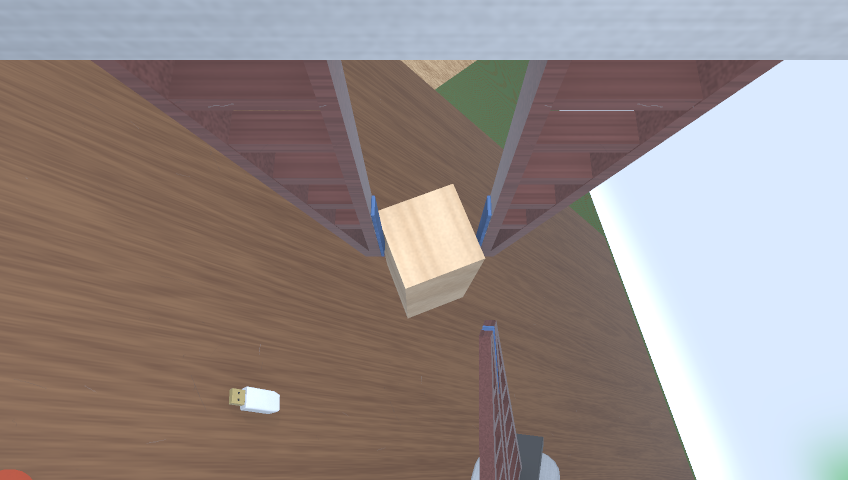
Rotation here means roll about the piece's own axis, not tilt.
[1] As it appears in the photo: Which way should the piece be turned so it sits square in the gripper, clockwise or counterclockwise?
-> clockwise

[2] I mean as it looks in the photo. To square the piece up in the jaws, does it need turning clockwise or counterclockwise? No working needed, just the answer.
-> clockwise

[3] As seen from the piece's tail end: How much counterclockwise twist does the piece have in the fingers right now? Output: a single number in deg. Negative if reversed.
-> 21
